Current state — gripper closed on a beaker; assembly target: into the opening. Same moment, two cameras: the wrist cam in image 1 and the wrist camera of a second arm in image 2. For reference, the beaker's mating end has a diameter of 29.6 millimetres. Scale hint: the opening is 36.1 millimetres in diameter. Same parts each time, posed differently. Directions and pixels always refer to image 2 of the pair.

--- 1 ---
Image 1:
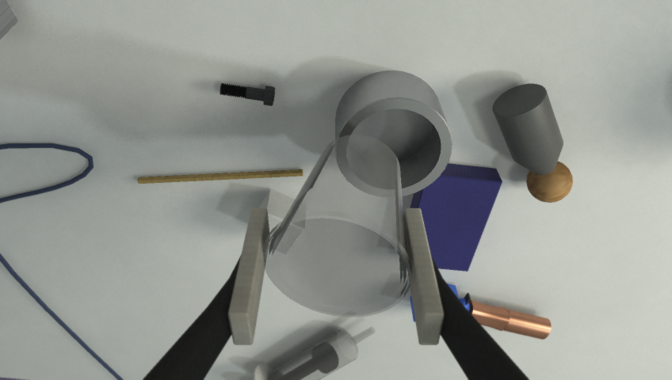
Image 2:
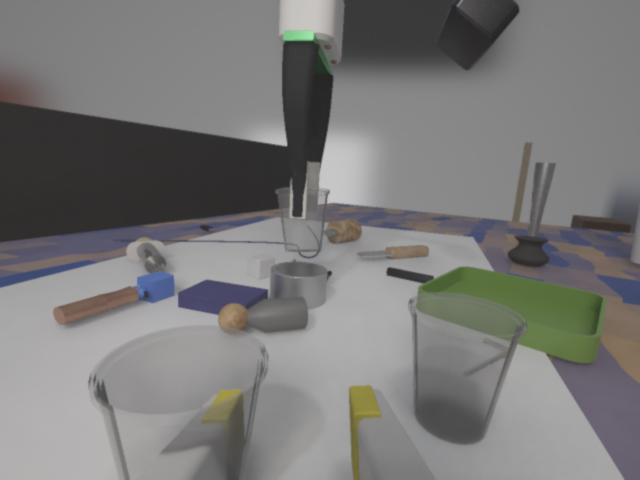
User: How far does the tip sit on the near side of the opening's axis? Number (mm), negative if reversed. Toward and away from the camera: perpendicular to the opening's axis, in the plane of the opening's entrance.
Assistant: -13.2
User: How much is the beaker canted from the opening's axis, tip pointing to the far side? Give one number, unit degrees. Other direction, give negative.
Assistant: -11
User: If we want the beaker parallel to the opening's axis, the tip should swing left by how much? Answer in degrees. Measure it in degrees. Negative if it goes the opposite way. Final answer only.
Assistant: +3
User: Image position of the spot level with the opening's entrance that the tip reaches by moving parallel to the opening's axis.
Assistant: [302, 264]

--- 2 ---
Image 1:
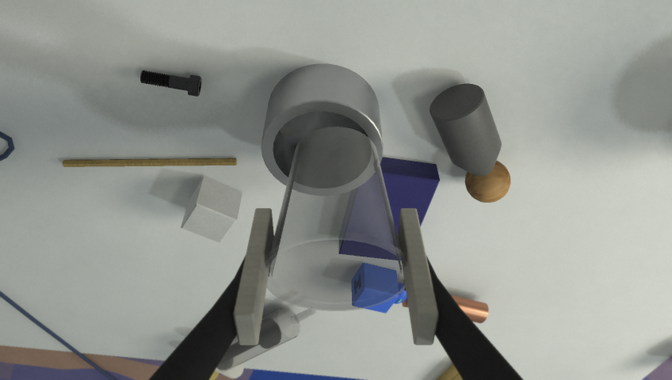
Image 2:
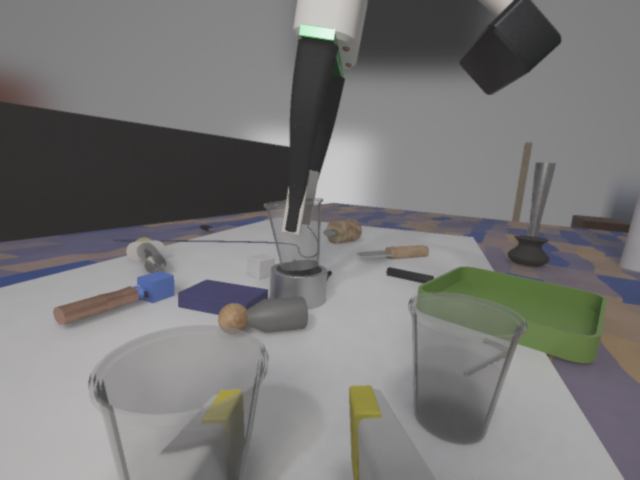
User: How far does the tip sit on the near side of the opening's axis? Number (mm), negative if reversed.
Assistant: +5.2
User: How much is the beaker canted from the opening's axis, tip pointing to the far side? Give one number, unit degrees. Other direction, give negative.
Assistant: -1
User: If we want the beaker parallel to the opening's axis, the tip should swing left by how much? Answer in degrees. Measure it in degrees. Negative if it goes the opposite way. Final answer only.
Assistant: +8
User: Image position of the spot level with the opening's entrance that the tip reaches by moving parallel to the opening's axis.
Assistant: [300, 270]
